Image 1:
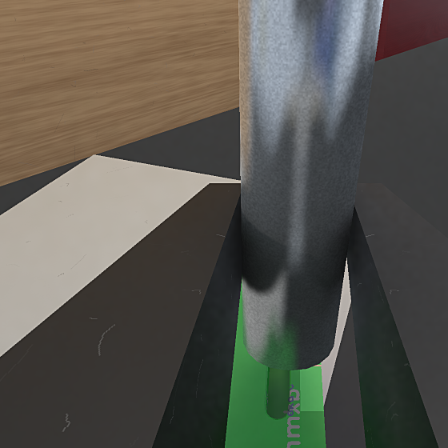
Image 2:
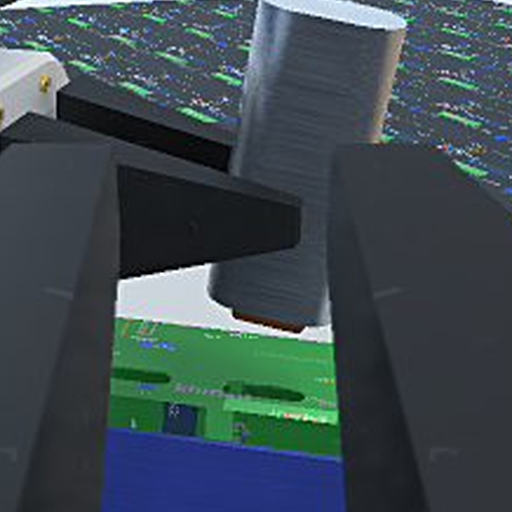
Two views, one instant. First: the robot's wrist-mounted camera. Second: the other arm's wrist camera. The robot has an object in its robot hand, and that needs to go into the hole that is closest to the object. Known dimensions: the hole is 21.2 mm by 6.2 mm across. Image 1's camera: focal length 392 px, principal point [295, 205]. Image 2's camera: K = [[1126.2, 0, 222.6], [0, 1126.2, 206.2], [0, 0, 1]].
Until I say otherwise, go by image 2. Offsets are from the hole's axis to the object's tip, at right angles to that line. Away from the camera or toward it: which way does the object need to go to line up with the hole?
away

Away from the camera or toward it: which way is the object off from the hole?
toward

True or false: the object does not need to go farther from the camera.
False

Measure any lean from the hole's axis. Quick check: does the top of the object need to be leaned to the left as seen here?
Yes.

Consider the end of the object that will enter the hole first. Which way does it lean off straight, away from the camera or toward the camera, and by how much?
Away from the camera, 4°

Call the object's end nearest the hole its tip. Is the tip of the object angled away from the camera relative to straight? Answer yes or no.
yes
